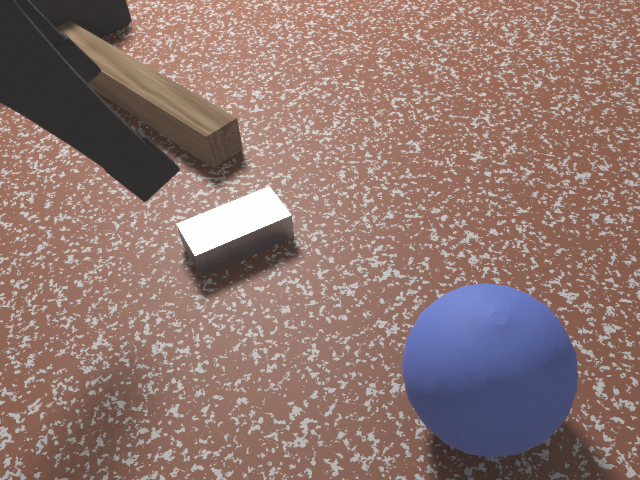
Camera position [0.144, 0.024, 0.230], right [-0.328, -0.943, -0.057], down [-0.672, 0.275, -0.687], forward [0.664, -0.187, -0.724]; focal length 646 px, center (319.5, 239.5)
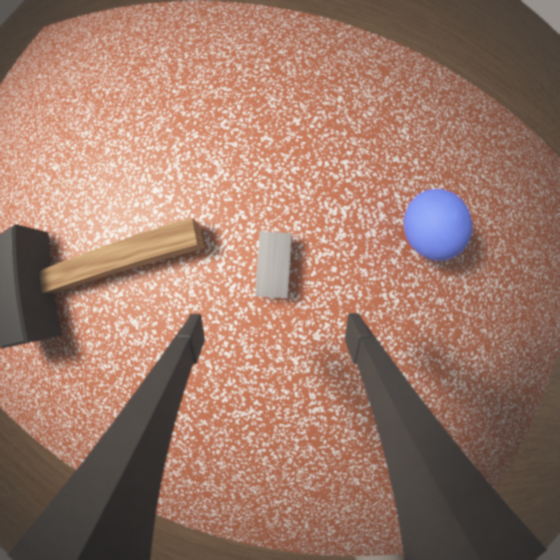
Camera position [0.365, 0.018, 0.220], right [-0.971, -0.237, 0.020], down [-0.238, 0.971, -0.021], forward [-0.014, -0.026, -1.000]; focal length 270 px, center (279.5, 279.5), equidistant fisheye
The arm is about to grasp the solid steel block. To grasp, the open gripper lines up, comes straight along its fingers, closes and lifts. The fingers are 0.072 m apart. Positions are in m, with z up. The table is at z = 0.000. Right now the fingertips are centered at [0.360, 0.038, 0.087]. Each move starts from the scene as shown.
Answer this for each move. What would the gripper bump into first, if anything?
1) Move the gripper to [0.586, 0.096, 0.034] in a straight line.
The mallet
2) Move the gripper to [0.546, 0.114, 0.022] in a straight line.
The mallet
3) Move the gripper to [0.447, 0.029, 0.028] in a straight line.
Nothing
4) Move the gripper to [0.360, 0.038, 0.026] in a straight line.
Nothing
